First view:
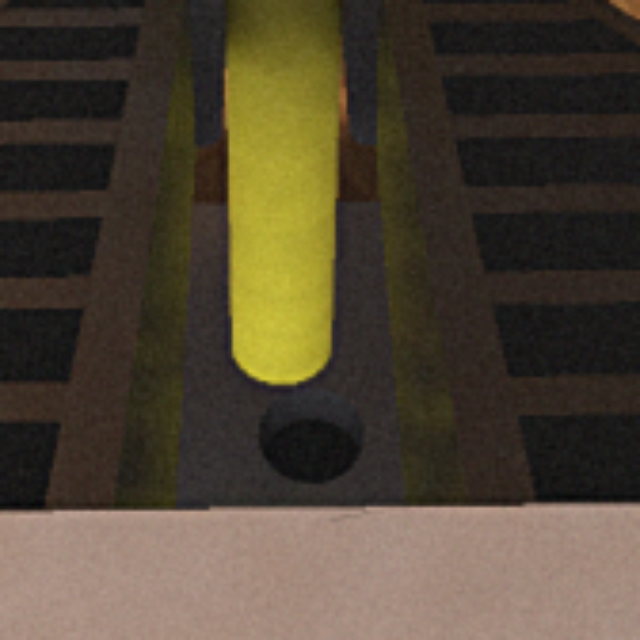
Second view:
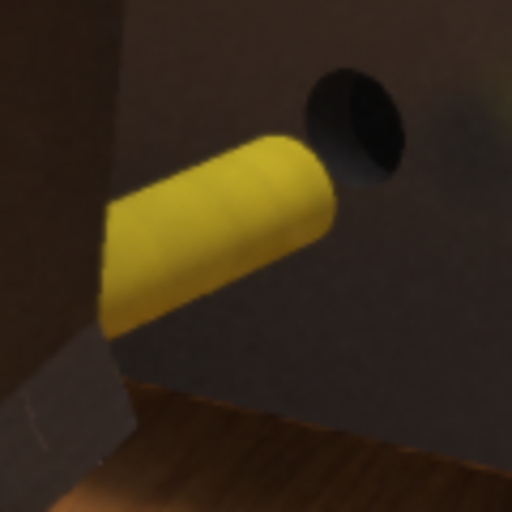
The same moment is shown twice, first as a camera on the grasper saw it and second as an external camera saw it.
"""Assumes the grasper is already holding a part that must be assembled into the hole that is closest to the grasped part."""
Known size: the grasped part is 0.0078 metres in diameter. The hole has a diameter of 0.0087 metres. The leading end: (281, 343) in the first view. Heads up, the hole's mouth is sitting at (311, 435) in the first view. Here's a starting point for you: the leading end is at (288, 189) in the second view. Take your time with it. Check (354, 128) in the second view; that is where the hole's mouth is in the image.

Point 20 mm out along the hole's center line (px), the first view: (311, 297)
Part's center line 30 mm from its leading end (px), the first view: (283, 58)
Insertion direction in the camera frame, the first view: [0.01, 0.68, 0.73]
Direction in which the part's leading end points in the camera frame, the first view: [0.00, 0.77, 0.64]
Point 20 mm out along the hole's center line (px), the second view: (166, 177)
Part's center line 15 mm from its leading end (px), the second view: (140, 257)
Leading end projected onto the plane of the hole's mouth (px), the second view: (381, 164)
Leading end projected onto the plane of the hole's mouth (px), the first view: (282, 411)

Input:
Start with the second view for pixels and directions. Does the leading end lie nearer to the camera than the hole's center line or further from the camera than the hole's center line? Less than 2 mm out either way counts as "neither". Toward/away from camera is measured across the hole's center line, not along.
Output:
neither

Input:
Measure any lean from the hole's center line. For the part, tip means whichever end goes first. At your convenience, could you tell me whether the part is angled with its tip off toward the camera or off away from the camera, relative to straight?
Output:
Toward

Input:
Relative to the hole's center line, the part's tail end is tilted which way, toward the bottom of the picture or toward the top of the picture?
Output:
Down

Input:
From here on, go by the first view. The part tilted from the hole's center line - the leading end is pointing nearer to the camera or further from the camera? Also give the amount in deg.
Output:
Nearer, 7°

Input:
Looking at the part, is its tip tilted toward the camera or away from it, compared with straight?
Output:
toward

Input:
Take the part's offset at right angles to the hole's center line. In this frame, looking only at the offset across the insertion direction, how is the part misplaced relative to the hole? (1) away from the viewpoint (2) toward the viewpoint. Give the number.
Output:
1
